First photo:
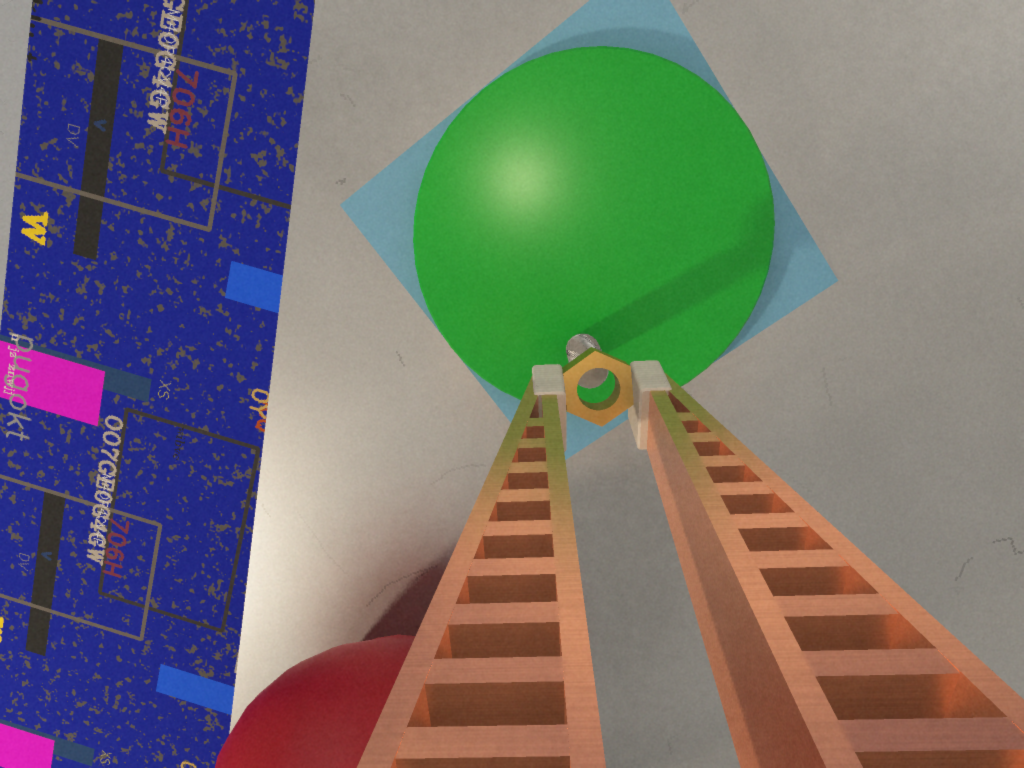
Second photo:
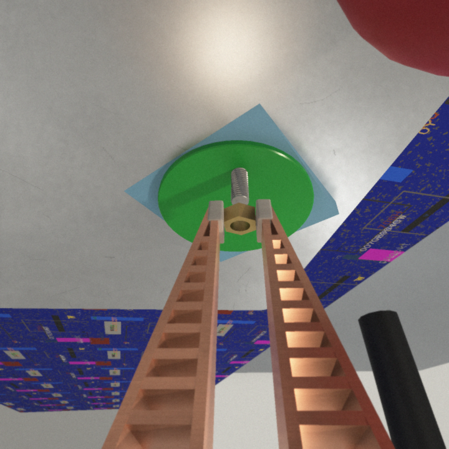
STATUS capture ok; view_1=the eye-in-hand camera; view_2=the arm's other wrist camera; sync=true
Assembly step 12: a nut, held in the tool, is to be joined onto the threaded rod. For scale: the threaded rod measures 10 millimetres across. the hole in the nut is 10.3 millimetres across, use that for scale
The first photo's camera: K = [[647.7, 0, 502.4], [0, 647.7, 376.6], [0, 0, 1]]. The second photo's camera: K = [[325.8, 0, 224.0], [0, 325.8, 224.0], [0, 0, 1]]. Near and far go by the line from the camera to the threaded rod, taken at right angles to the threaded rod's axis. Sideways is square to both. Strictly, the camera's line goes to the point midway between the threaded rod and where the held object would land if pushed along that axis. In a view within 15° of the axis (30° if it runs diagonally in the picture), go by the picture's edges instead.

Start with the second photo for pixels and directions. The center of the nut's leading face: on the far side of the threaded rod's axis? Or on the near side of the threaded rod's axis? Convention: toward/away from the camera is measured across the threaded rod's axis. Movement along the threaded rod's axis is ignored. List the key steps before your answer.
The second photo: leading end at x=240, y=212, threaded rod at x=240, y=202
The first photo: leading end at x=594, y=383, threaded rod at x=590, y=371
Let g be the gap along the axis, d the offset away from the second photo's camera, and s the offset to the right in the second photo
s ≈ -0.2 mm
In the second photo it looks 5.4 mm out along the axis: 0.73 g + 0.69 d = 5.4
In the first photo it looks 3.1 mm out along the axis: 0.3 g - 0.91 d - 0.29 s = 3.1
Solving: g = 8.0 mm, d = -0.7 mm
Answer: near side
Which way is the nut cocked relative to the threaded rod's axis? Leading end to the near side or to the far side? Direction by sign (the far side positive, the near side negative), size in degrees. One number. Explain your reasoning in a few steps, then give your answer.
Leading end at x=240, y=212
10 mm back along its center line: x=240, y=228
If it were straight, that would be at x=240, y=227
The difference has a component of 1.6 px to the far side
At about 1.23 px/mm, that's 1.6 / 1.23 = 1.3 mm
Its rear end leans asin(1.3 / 10) = 7° that way, so its leading end points to the near side
Answer: -7
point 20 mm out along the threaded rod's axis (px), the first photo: x=598, y=395
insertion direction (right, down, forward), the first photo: [0.03, -0.29, 0.96]
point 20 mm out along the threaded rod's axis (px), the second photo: x=240, y=230
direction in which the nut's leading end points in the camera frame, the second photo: [0.02, -0.85, 0.53]
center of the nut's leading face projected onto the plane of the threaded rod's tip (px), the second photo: x=239, y=201
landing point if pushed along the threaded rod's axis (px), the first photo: x=591, y=373
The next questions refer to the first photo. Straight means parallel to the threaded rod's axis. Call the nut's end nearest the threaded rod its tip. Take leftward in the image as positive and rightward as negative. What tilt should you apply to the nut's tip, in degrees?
-3°
